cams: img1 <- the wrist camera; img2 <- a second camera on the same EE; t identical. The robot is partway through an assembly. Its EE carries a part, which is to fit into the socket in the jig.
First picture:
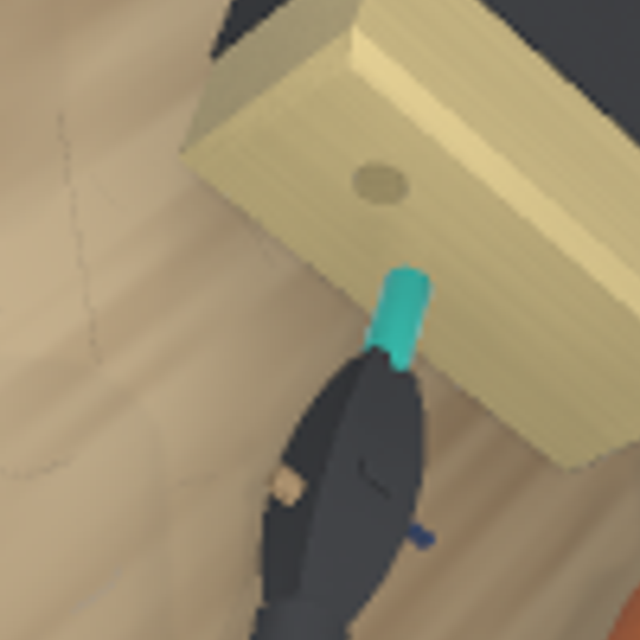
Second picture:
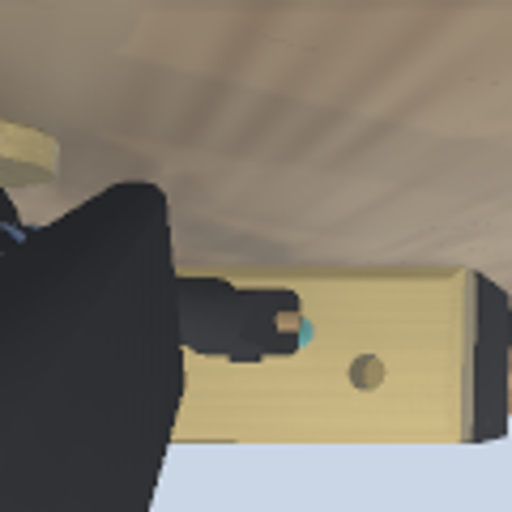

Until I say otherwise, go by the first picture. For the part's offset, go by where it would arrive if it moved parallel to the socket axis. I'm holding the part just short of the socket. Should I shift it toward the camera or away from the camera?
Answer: I should shift it toward the camera.
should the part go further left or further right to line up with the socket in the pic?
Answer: further left
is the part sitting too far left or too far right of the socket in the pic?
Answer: too far right
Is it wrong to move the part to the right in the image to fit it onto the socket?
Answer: Yes
